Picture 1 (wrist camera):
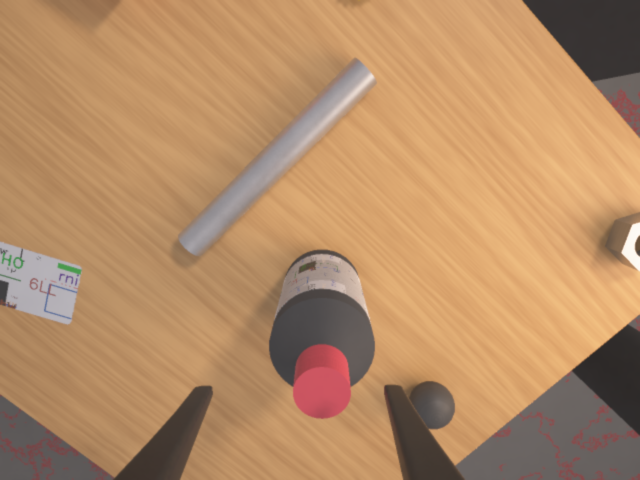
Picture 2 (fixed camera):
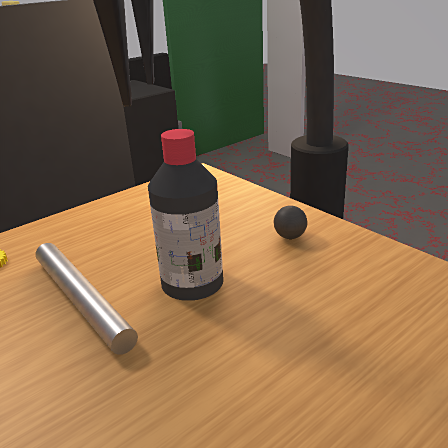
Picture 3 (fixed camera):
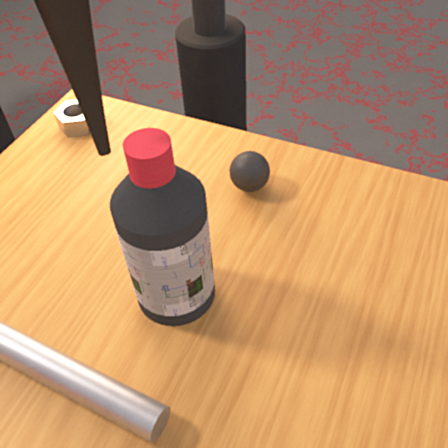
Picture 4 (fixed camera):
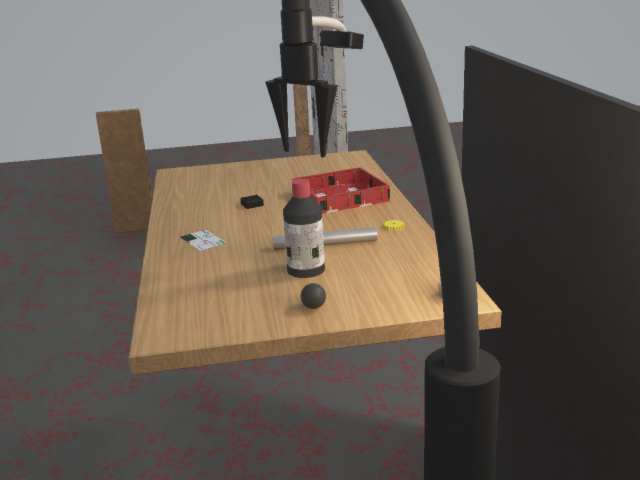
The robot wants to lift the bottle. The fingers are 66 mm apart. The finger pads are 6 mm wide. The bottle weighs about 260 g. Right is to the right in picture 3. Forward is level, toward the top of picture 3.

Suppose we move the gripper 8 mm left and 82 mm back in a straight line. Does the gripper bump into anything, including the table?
No
